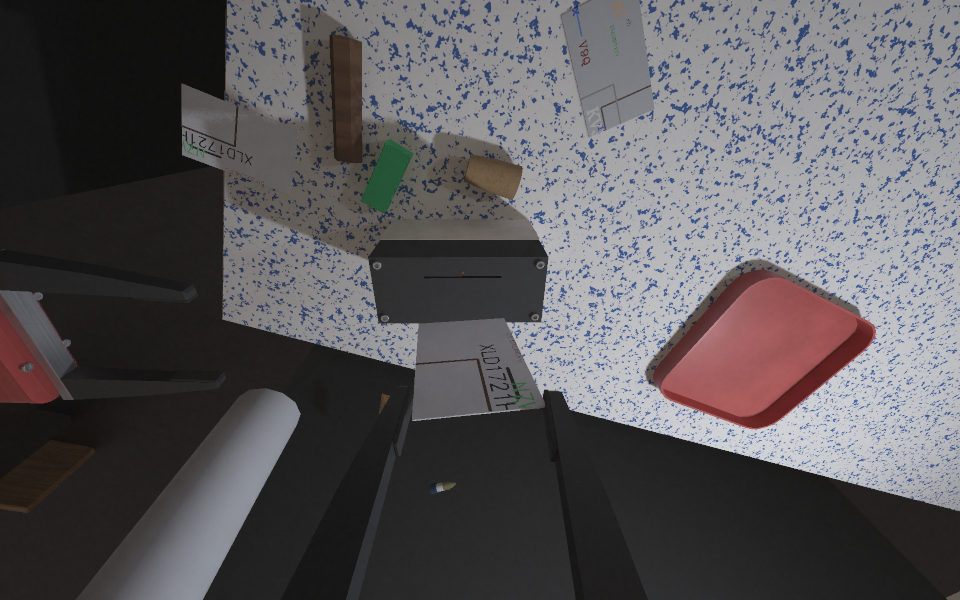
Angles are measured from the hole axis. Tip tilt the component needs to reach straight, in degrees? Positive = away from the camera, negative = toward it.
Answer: -7.3°
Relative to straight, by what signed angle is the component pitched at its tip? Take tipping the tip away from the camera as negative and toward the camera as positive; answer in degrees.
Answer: -7.3°
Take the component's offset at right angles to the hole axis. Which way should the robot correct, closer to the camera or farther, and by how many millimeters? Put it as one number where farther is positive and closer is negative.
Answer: -14 mm
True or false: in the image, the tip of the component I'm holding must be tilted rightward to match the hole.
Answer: True
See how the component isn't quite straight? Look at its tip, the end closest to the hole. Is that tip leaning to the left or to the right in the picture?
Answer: Left
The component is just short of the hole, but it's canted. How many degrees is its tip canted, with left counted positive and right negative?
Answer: +5.9°
